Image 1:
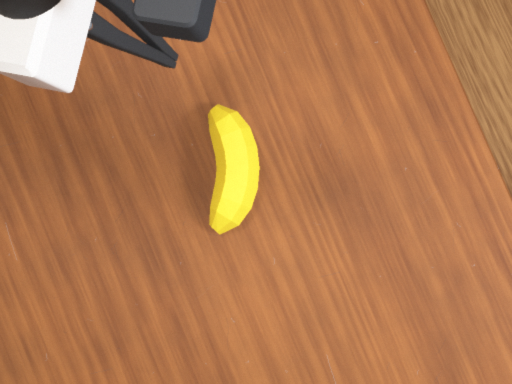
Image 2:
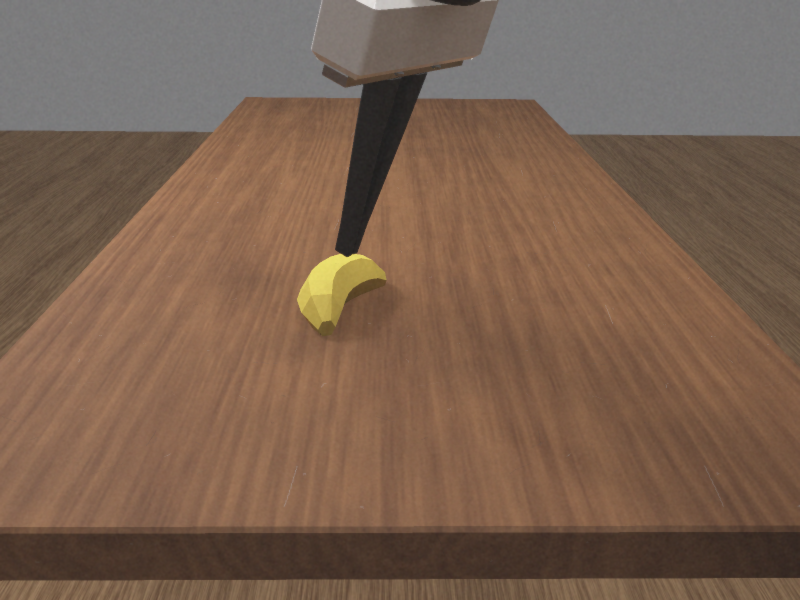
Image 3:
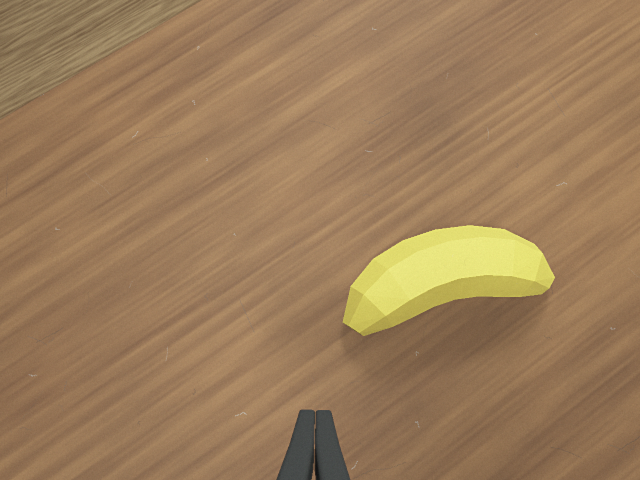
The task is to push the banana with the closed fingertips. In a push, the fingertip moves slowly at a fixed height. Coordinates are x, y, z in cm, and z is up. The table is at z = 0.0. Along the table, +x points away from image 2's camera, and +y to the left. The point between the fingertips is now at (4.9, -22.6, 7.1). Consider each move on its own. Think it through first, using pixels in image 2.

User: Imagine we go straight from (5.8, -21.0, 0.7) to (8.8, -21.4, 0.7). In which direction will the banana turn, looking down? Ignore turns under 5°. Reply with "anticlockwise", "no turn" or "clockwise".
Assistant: Center of mass: (336, 286)
Path: (322, 341) to (332, 321)
Looking along the push, its line passes 0.7 cm right of the center of mass.
The fingertip meets that side 32° from head-on, so it slides along it, and the force ends up near the center of mass.
Answer: no turn

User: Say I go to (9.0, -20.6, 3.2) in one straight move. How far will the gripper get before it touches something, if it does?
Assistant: Path of the gripper's tip: (346, 251) to (320, 286)
Height above the table: 7.1 cm to 3.2 cm
Nothing is in the way.
Answer: All the way

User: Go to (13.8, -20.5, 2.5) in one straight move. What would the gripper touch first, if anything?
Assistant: Path of the gripper's tip: (346, 251) to (324, 270)
Height above the table: 7.1 cm to 2.5 cm
After 8.7 cm, a finger hits the banana at (336, 270).
Answer: The banana

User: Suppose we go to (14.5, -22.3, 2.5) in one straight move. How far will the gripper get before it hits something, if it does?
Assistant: Path of the gripper's tip: (346, 251) to (349, 267)
Height above the table: 7.1 cm to 2.5 cm
After 9.8 cm, a finger hits the banana at (342, 266).
Answer: About 9.8 cm
